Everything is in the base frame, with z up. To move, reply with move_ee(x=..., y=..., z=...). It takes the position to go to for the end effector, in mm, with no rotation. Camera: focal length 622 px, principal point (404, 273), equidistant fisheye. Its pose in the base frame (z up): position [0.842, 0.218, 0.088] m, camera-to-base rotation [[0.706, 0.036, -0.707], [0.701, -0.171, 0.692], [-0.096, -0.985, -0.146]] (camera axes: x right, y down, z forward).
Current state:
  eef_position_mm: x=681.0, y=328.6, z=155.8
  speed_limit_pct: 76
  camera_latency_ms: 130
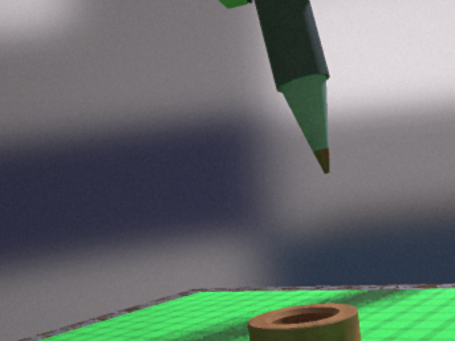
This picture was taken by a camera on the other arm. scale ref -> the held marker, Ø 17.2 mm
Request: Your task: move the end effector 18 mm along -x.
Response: move_ee(x=663.0, y=328.6, z=155.8)
